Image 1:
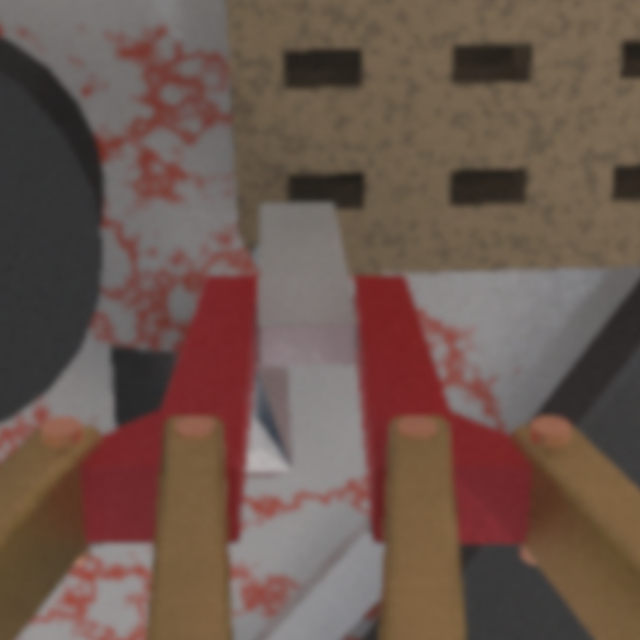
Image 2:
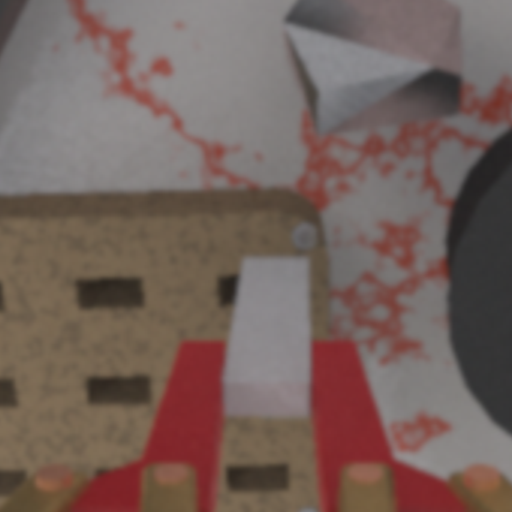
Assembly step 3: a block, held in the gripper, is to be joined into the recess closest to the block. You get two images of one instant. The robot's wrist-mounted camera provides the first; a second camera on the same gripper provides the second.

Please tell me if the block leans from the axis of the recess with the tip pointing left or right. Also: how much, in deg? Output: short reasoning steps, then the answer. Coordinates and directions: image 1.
Tip at (296,219)
50 mm back along its center line: (304,308)
If it were straight, that would be at (297,314)
The difference has a component of 7.5 px right
At about 6.25 px/mm, that's 7.5 / 6.25 = 1.2 mm
Its rear end leans asin(1.2 / 50) = 1° that way, so its tip points left
Answer: Left, 1°
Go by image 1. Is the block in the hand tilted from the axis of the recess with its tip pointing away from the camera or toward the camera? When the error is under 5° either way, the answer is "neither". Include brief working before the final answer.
If it were straight, the block would be seen about 18° from end-on
It's seen about 16° from end-on
Its rear end leans 18 - 16 = 2° toward the camera, so its tip points away from the camera
Answer: neither
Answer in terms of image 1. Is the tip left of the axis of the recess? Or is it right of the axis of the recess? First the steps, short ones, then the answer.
Tip at (296,219), recess at (325,191)
Gap along the axis ≈ 1.9 mm
Pushed straight in, it lands at (296,216)
Its miss has a component of 30.0 px left
Scale that way ≈ 4.99 px/mm
Offset = 30.0 / 4.99 = 6.0 mm
Answer: Left
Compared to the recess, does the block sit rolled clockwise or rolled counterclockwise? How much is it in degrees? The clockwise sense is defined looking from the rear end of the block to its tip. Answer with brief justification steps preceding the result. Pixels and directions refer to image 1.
Across its tip, its midline runs from (260,219) to (333,219)
Matched to the recess, that would run from (260,220) to (333,218)
So it's rolled about 2° clockwise
Answer: Clockwise, 2°
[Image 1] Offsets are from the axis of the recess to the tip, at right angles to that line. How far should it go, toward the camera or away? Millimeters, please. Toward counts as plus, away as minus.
+4.9 mm
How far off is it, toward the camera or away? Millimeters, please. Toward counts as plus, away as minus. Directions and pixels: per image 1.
-4.9 mm
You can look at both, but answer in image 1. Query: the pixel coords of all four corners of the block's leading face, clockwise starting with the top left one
(260,203), (333,202), (333,235), (260,235)
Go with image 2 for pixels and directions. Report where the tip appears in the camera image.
(276,271)
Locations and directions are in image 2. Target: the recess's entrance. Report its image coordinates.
(251,290)
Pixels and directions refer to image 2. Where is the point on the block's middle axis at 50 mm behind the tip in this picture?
(269,361)
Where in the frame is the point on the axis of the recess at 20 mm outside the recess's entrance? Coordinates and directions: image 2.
(248,320)
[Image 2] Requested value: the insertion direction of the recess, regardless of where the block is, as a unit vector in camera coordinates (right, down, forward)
[0.01, -0.38, 0.93]
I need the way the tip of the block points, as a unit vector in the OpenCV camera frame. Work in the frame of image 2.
[0.03, -0.40, 0.92]
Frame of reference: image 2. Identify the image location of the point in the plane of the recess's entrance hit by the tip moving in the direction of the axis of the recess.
(276,268)
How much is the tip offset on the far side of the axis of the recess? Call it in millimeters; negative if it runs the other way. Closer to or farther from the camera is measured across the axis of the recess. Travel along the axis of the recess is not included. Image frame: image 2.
-5.4
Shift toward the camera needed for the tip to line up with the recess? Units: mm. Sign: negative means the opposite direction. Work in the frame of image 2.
-5.4
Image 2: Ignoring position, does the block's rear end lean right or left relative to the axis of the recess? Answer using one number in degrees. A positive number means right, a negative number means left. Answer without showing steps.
-1
